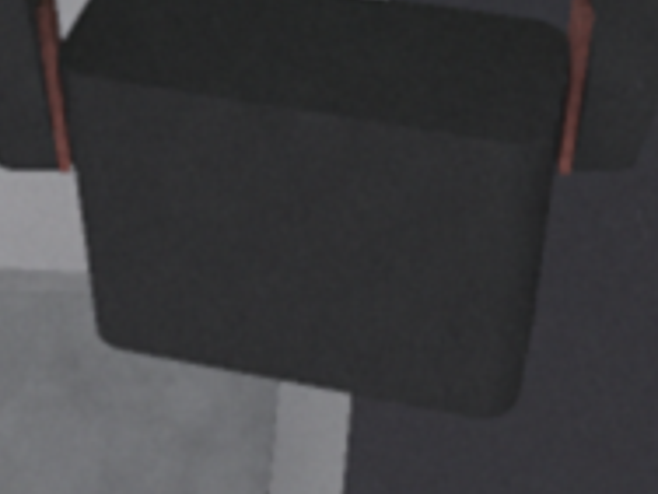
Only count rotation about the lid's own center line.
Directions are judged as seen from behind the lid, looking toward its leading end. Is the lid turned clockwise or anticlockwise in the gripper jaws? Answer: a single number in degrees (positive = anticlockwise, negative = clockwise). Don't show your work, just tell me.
-14
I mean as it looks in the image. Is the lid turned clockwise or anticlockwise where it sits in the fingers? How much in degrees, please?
clockwise, 14°
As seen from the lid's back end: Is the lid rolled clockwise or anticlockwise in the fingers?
clockwise
